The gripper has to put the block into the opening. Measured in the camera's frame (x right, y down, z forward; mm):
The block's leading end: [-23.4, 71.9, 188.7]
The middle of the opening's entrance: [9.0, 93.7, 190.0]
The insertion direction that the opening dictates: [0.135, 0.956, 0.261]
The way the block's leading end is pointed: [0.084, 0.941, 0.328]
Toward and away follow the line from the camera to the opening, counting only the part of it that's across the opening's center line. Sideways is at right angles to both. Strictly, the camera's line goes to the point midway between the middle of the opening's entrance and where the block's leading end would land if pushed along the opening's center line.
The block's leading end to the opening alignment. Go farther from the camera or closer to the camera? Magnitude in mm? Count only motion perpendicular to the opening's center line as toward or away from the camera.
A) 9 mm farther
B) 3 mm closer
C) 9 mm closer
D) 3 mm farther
C
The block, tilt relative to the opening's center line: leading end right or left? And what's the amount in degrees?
left, 2.3 degrees
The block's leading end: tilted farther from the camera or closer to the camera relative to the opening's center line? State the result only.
farther
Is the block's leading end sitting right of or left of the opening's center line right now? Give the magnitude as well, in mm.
left, 28 mm
